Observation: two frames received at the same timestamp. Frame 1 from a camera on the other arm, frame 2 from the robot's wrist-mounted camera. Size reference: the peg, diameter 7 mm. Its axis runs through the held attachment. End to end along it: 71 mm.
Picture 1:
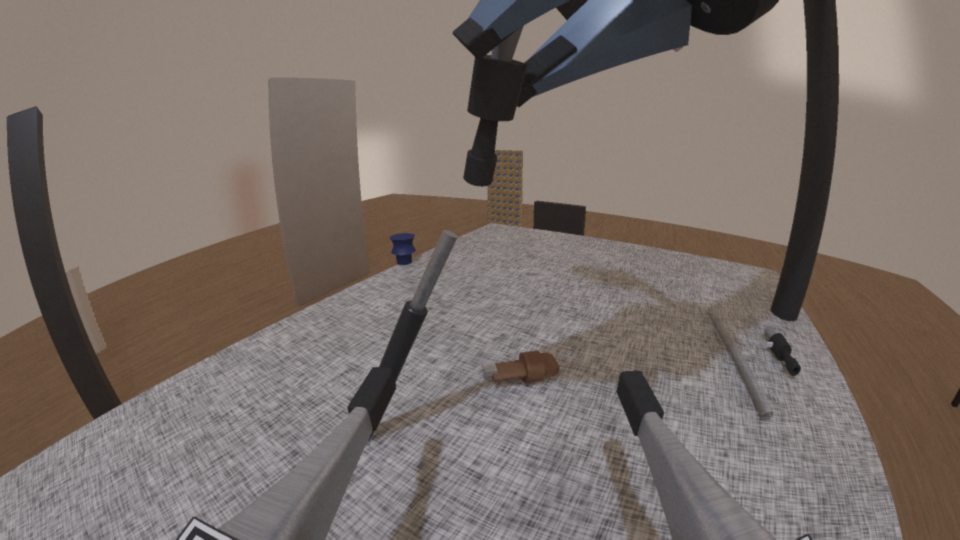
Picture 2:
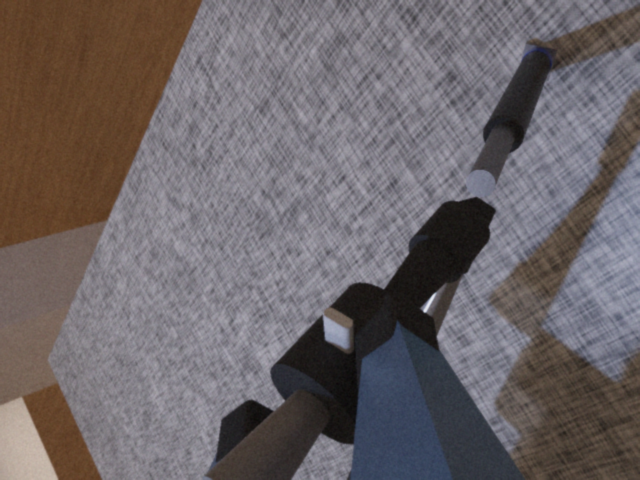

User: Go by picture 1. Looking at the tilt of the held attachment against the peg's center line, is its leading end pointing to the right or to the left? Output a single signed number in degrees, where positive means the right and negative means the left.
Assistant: +14
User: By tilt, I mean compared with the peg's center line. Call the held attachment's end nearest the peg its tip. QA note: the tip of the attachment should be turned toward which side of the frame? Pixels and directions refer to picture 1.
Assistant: Left
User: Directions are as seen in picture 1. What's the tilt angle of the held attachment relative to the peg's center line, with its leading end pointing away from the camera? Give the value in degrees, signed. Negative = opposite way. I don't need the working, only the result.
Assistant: +23
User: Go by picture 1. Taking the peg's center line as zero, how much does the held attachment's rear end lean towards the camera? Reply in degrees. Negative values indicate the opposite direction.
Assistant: +23
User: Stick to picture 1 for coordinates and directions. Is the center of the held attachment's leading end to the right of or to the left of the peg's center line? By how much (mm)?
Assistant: Right, 0.5 mm
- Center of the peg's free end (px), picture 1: (450, 233)
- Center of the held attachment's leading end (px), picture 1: (477, 179)
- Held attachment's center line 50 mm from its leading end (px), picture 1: (501, 60)
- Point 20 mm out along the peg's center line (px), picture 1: (470, 191)
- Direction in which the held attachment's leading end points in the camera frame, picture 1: [-0.17, 0.73, 0.66]
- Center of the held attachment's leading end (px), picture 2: (464, 223)
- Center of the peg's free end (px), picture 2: (480, 183)
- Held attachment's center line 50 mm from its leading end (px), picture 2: (314, 402)
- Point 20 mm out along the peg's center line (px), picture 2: (465, 216)
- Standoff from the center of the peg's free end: 25.5 mm
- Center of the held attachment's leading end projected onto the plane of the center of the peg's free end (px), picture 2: (484, 179)
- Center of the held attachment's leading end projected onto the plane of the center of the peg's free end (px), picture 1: (451, 233)
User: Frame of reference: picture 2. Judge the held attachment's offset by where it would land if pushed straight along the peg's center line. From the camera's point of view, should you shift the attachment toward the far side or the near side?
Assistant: The far side
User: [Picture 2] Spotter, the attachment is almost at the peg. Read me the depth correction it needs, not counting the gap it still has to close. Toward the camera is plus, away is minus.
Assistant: -1.2 mm
